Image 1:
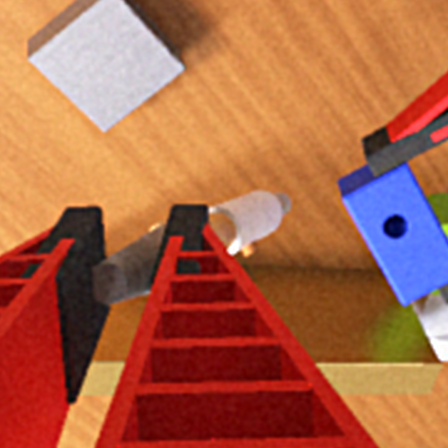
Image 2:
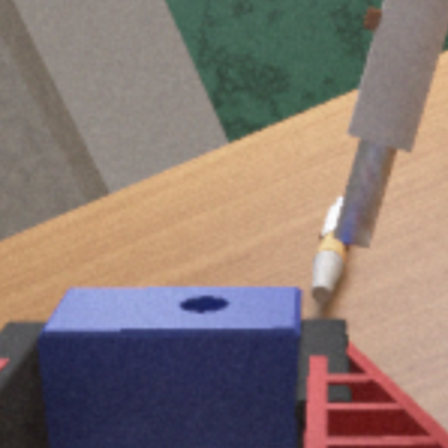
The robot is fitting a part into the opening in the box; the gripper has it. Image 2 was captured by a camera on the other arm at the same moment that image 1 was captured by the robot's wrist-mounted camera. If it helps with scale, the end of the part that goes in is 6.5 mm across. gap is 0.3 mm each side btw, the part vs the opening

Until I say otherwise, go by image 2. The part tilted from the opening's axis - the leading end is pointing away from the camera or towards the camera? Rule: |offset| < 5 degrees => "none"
Towards
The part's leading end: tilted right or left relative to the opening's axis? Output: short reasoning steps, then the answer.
Leading end at [350, 243]
30 mm back along its center line: [402, 63]
If it were straight, that would be at [349, 56]
The difference has a component of 54.9 px right
At about 6.36 px/mm, that's 54.9 / 6.36 = 8.6 mm
Its rear end leans asin(8.6 / 30) = 17° that way, so its leading end points left
=> Left
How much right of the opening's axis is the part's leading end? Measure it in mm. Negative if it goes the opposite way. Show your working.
Leading end at [350, 243], opening at [204, 304]
Gap along the axis ≈ 2.1 mm
Pushed straight in, it lands at [350, 255]
Its miss has a component of 146.7 px right
Scale that way ≈ 6.46 px/mm
Offset = 146.7 / 6.46 = 22.7 mm
=> 22.7
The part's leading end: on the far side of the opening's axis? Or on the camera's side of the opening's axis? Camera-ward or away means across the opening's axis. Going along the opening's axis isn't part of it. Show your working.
Image 2: leading end at [350, 243], opening at [204, 304]
Image 1: leading end at [279, 203], opening at [395, 226]
Let g be the gap along the axis, d the offset away from image 2's camera, and s the offset to the right in image 2
s ≈ 22.7 mm
In image 2 it looks 9.0 mm out along the axis: 0.94 g + 0.33 d - 0.02 s = 9.0
In image 1 it looks -25.3 mm across the axis (right is positive): -0.99 d - 0.12 s = -25.3
Solving: g = 2.1 mm, d = 22.8 mm
=> Far side
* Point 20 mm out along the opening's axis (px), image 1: [407, 251]
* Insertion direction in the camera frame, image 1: [-0.02, -0.31, 0.95]
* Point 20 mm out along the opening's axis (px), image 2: [197, 169]
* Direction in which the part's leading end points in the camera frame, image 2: [-0.27, 0.94, 0.18]
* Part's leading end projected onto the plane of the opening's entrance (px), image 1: [279, 201]
